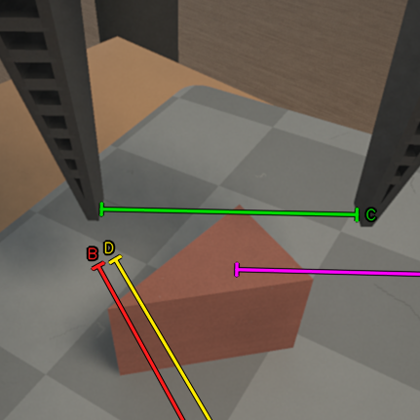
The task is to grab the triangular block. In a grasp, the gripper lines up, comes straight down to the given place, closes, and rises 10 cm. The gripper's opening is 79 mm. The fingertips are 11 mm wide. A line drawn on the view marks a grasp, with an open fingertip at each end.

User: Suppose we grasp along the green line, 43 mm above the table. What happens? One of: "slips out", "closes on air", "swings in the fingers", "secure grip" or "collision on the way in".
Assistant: closes on air
